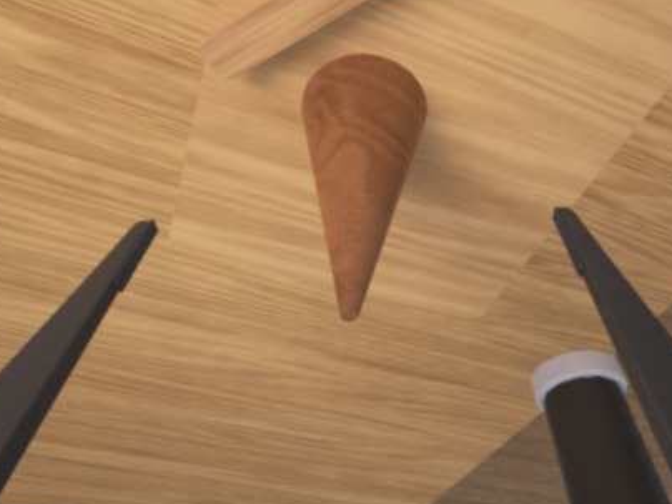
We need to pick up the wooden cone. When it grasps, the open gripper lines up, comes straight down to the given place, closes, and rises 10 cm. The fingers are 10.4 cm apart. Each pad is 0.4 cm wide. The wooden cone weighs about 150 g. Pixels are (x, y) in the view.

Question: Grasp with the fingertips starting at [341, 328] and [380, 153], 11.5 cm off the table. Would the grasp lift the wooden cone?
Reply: Yes
